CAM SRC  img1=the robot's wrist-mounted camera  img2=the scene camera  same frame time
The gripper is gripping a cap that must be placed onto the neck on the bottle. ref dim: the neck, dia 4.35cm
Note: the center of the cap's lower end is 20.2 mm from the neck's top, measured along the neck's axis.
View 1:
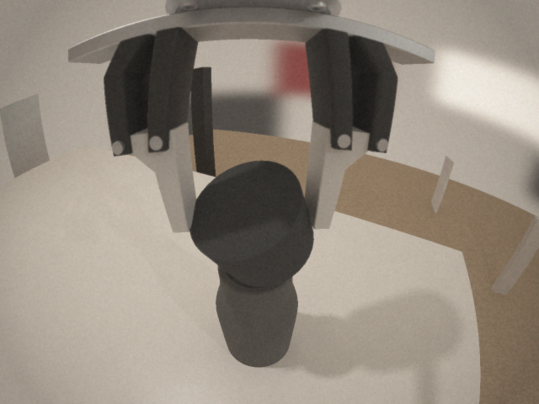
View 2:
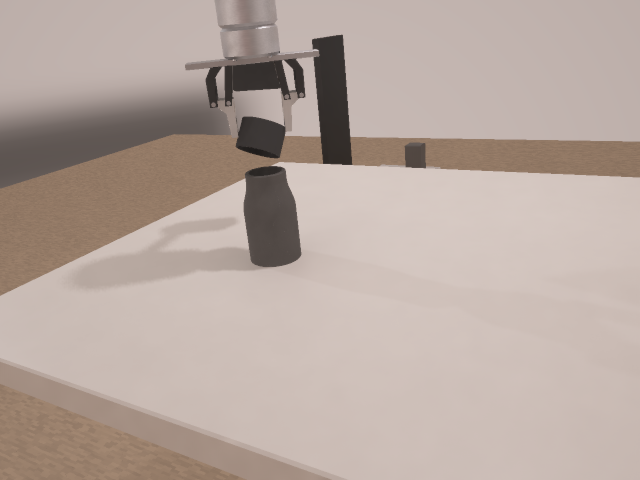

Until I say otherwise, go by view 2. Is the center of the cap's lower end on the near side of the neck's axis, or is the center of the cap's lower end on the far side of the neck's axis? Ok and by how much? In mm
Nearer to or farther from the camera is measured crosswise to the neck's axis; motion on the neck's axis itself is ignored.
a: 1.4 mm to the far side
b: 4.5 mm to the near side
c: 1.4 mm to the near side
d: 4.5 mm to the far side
d
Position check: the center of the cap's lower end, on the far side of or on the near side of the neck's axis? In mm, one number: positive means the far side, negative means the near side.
4.5
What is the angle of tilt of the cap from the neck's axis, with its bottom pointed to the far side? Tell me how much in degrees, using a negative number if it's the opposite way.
-21
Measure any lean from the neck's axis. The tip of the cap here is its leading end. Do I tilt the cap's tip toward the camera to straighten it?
No.
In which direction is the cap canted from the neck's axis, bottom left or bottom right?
left
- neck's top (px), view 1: (255, 263)
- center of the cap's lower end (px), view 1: (265, 240)
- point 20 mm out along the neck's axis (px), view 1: (255, 235)
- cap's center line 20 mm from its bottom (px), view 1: (251, 218)
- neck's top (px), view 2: (265, 171)
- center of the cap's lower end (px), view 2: (257, 152)
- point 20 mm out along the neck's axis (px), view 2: (262, 152)
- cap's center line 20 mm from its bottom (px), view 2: (262, 133)
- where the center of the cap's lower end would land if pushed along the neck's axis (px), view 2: (260, 170)
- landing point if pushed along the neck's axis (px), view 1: (265, 268)
